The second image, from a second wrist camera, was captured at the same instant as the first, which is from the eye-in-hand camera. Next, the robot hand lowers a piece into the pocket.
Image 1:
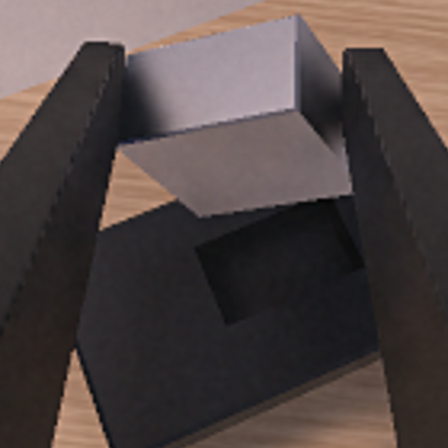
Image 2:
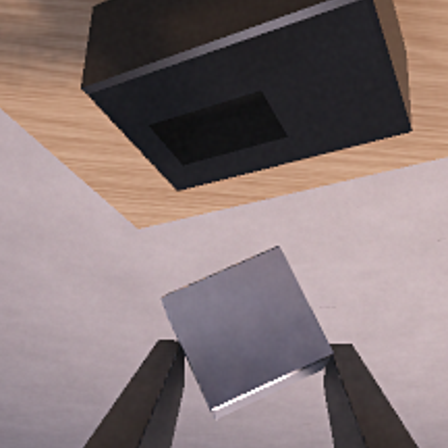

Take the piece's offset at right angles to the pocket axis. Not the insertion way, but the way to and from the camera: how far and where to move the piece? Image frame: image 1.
6 mm closer to the camera
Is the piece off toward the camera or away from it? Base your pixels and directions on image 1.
away
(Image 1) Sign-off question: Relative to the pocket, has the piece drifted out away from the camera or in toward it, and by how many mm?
Out away from the camera, 6 mm
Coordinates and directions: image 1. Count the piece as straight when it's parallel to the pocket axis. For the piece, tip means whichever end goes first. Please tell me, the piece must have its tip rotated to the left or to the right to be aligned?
To the left.
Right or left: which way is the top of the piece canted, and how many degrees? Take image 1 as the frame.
Left, 28 degrees
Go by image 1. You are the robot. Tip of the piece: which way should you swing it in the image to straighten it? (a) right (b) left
b
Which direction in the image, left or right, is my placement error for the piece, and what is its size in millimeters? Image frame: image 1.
Left, 3 mm
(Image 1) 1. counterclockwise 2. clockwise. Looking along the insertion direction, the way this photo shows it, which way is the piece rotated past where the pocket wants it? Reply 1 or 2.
2
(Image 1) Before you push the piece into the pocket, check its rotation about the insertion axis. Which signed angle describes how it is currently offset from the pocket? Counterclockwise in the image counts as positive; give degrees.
-24°
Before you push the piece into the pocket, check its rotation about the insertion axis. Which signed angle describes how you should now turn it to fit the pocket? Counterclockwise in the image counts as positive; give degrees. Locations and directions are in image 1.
+24°
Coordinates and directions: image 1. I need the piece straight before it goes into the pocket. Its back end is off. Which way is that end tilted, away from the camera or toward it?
Away from the camera.
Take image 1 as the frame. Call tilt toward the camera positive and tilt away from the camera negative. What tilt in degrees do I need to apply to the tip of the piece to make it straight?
-2°
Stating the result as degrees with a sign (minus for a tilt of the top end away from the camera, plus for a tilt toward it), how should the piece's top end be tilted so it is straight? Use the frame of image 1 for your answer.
+2°
